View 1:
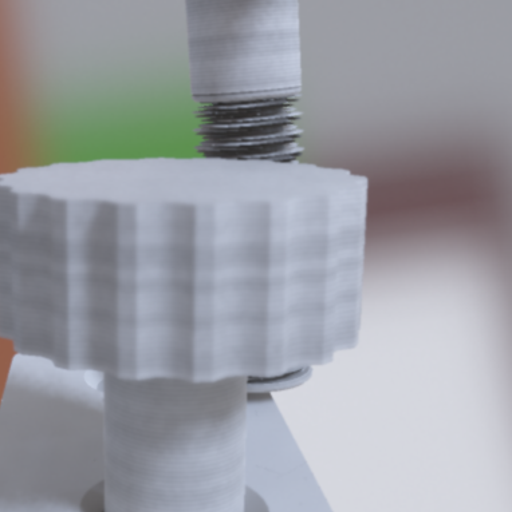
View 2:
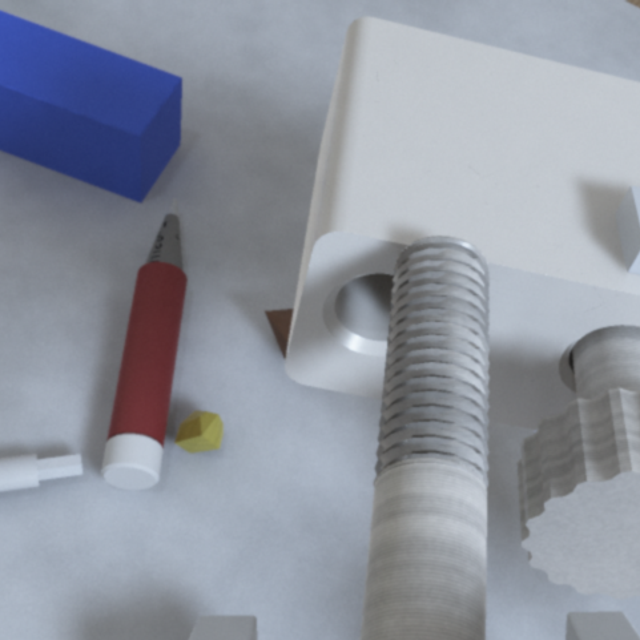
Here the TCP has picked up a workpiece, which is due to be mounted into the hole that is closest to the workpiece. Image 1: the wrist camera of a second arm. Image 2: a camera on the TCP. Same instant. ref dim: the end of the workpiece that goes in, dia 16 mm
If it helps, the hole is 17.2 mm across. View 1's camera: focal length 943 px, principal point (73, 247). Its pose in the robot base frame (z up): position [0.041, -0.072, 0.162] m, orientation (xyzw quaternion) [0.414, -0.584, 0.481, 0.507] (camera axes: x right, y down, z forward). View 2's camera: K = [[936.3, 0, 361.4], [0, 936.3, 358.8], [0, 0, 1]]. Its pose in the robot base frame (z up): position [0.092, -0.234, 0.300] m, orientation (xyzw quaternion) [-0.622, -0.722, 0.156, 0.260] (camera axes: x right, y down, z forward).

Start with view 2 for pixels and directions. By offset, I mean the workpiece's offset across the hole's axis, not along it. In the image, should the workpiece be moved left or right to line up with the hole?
Left

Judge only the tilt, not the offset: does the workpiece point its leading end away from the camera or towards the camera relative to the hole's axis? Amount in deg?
towards, 4 degrees

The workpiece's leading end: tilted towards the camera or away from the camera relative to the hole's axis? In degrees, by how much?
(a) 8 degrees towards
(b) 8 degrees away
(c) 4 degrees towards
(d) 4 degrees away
c

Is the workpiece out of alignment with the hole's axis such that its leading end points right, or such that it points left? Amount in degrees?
right, 1 degree

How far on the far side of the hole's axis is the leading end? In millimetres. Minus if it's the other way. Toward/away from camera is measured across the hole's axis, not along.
-14

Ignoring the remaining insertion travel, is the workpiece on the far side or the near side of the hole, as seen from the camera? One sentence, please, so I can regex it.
It is on the near side.
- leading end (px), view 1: (260, 375)
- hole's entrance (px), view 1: (150, 376)
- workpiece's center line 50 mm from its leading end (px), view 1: (242, 40)
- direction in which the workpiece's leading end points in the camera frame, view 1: [0.09, 0.98, 0.19]
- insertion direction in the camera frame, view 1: [0.01, 0.98, 0.20]
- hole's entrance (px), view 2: (381, 316)
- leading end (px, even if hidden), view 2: (441, 267)
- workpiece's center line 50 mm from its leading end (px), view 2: (427, 538)
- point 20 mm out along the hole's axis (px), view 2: (374, 402)
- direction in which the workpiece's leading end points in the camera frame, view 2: [0.09, -0.78, 0.62]
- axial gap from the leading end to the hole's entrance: 2 mm
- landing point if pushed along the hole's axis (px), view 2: (441, 258)
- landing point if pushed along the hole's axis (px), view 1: (260, 389)

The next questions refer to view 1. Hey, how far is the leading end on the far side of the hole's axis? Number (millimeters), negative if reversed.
-5

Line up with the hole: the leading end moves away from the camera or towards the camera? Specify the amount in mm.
away, 5 mm
